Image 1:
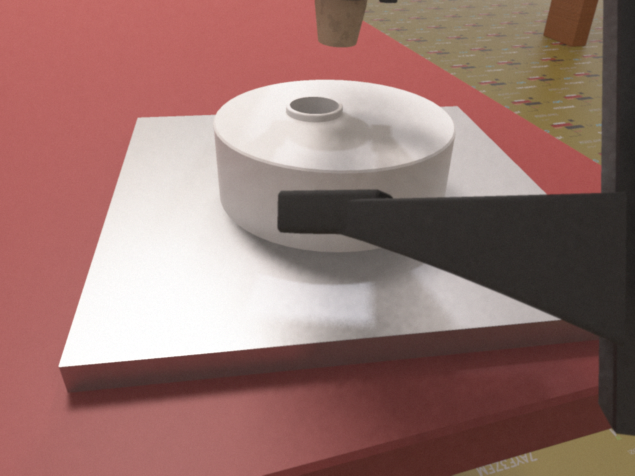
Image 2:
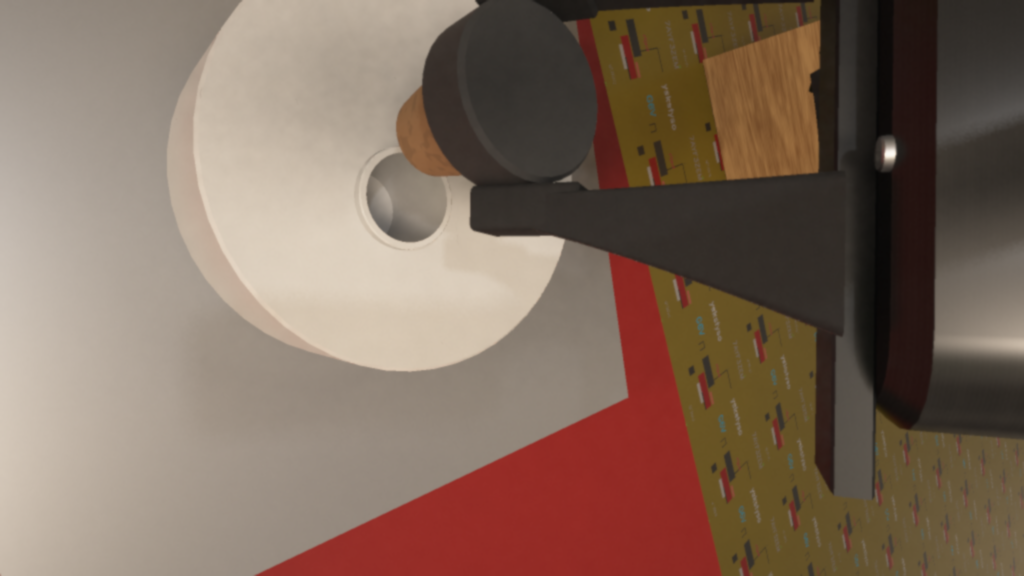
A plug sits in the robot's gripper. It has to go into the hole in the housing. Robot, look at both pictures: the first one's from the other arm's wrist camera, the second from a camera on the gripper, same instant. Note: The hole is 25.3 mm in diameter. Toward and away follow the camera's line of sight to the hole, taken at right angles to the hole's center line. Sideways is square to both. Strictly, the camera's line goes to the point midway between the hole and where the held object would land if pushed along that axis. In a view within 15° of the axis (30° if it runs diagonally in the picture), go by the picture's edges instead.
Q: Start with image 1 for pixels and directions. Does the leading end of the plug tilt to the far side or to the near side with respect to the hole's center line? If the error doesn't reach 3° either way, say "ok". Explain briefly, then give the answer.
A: If it were straight, the plug would be seen about 76° from end-on
It's seen about 74° from end-on
Its rear end leans 76 - 74 = 2° to the near side, so its leading end points to the far side
Final answer: ok
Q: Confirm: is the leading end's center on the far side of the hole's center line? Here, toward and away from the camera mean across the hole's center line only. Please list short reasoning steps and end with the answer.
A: Image 1: leading end at (337,41), hole at (314,105)
Image 2: leading end at (432,135), hole at (408,197)
Let g be the gap along the axis, d the offset away from image 1's camera, and s the offset to the right in image 1
s ≈ 10.6 mm
In image 1 it looks 30.9 mm out along the axis: 0.94 g + 0.34 d - 0.01 s = 30.9
In image 2 it looks 9.1 mm out along the axis: 0.48 g - 0.85 d + 0.23 s = 9.1
Solving: g = 29.7 mm, d = 9.0 mm
Final answer: yes
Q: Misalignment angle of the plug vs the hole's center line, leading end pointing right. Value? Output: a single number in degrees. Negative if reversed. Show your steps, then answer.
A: Leading end at (337,41)
10 mm back along its center line: (339,20)
If it were straight, that would be at (338,20)
The difference has a component of 1.0 px right
At about 2.06 px/mm, that's 1.0 / 2.06 = 0.5 mm
Its rear end leans asin(0.5 / 10) = 3° that way, so its leading end points left
Final answer: -3
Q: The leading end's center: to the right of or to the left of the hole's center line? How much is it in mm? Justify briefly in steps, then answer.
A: Leading end at (337,41), hole at (314,105)
Gap along the axis ≈ 29.6 mm
Pushed straight in, it lands at (335,99)
Its miss has a component of 20.5 px right
Scale that way ≈ 1.93 px/mm
Offset = 20.5 / 1.93 = 10.6 mm
Final answer: 10.6 mm right
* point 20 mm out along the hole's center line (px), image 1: (315,65)
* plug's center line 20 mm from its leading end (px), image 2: (484,112)
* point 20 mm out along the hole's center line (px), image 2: (445,188)
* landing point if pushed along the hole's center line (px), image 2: (377,156)
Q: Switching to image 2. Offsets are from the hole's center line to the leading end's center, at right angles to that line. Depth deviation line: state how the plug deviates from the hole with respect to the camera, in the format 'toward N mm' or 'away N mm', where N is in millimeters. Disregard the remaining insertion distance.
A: toward 5.0 mm
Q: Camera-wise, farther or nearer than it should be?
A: Nearer
